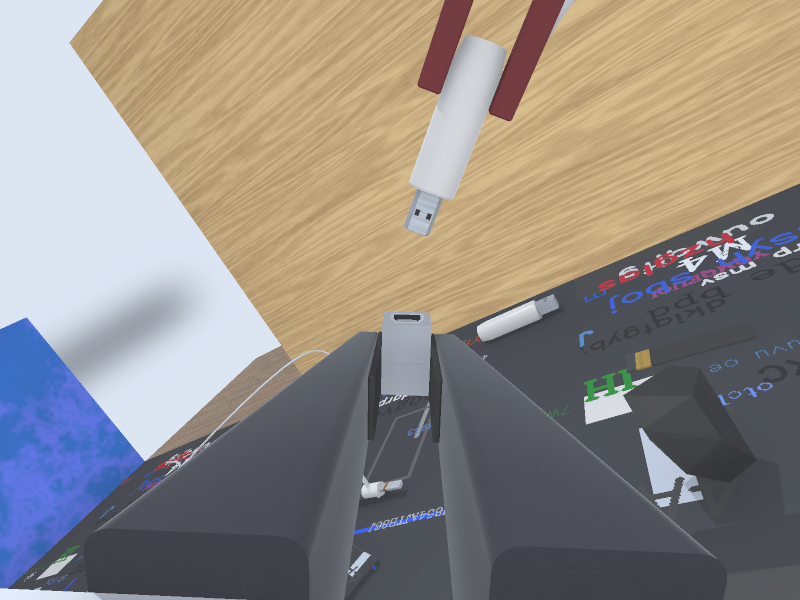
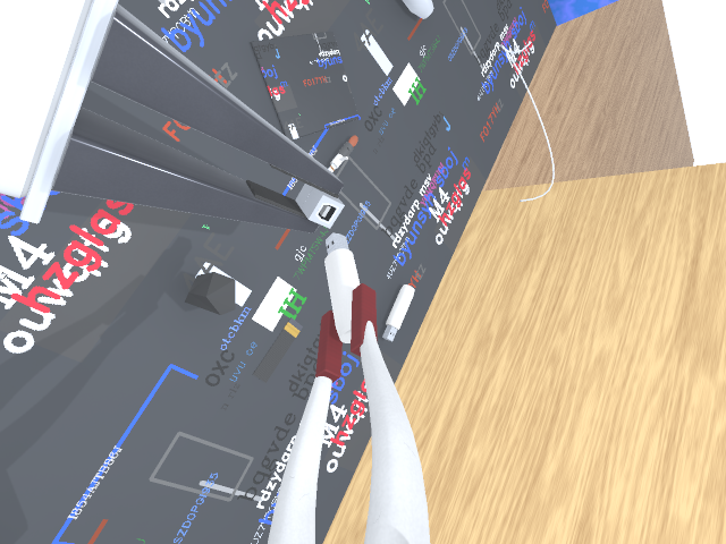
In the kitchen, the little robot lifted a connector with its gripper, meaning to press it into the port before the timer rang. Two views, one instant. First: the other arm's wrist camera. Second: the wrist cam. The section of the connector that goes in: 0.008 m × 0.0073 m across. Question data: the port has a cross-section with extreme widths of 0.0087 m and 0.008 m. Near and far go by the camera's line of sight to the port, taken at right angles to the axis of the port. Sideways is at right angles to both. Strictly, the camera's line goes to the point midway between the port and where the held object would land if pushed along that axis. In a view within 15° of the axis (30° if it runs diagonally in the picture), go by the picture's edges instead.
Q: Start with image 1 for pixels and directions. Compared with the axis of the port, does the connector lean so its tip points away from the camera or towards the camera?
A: Away
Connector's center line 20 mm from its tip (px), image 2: x=341, y=271
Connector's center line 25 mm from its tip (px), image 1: x=447, y=148
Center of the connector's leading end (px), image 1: x=416, y=231
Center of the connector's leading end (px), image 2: x=334, y=238
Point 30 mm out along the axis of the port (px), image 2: x=348, y=240
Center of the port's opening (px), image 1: x=407, y=318
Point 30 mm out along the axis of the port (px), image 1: x=409, y=226
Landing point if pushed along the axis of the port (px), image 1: x=413, y=325
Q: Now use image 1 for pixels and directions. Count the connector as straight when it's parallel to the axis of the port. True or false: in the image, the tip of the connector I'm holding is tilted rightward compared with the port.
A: False
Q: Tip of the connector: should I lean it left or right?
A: Right.
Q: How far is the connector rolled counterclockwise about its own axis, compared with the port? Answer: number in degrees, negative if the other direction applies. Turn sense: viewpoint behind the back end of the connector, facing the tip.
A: -0.7
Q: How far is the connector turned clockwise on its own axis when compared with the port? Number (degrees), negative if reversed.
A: 0.7
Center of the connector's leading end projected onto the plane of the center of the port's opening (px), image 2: x=314, y=210
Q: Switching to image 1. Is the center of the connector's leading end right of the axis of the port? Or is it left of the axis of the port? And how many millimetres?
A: 2.0 mm right
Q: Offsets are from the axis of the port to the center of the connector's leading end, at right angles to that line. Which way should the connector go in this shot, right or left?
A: It should go left.
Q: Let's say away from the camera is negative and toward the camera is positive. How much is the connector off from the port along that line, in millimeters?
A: +6.8 mm
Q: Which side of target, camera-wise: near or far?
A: Near.
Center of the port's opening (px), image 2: x=326, y=212
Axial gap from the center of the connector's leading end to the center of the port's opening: 29.4 mm
